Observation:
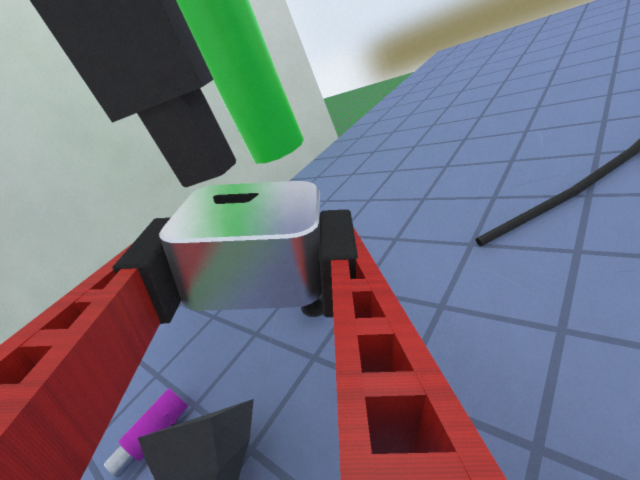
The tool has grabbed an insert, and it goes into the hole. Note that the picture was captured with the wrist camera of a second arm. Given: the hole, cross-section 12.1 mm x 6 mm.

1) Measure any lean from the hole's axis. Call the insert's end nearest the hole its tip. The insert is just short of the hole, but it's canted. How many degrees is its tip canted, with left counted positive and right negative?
-16°

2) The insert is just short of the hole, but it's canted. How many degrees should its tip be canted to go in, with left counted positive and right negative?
+16°

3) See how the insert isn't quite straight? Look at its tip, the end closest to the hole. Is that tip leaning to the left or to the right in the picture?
Right

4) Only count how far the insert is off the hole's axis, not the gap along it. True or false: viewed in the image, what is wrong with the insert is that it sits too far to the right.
False

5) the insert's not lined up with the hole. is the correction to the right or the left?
to the right

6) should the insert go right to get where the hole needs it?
yes

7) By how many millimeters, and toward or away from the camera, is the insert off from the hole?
24 mm toward the camera.

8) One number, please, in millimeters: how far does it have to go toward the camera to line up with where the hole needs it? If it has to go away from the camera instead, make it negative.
-24 mm

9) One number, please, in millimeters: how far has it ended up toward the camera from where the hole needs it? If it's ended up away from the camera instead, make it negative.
+24 mm
